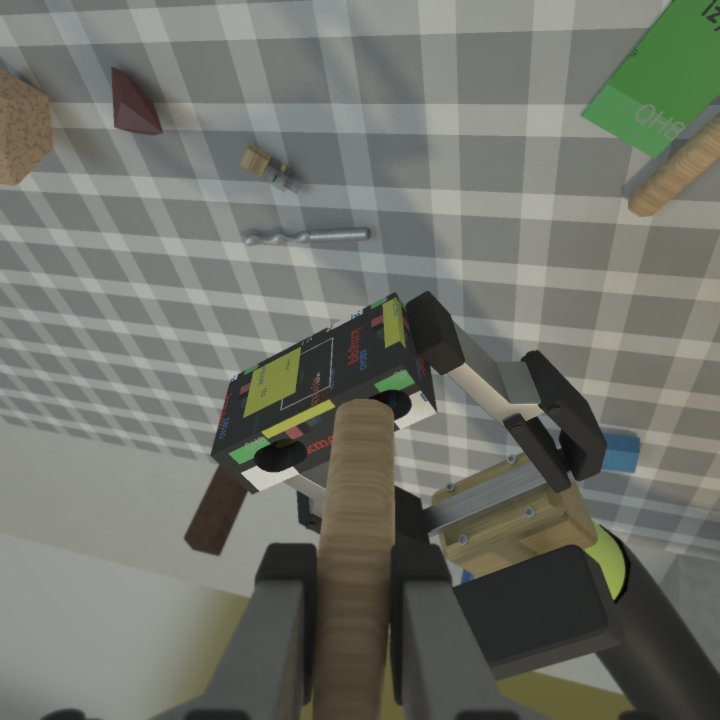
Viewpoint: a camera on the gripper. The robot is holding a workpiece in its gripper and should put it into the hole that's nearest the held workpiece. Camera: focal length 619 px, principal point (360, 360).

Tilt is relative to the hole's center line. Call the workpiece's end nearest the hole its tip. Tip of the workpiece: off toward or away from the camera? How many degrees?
Away, 5.8°
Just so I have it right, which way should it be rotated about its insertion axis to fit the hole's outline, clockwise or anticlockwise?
Anticlockwise
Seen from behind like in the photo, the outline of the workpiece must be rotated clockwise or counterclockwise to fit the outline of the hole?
counterclockwise
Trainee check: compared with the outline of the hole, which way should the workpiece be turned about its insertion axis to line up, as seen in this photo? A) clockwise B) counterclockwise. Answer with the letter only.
B
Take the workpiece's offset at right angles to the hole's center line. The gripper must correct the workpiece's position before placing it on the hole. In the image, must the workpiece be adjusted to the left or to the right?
To the right
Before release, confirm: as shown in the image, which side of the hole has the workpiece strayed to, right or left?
Left
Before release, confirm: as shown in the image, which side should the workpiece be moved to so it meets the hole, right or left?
Right
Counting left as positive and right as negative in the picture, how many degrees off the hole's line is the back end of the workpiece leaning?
2.3°
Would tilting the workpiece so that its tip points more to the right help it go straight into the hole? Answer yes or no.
no
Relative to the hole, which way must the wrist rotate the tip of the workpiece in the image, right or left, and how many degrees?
Left, 2.3 degrees
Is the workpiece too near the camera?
Yes
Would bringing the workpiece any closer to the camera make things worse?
Yes
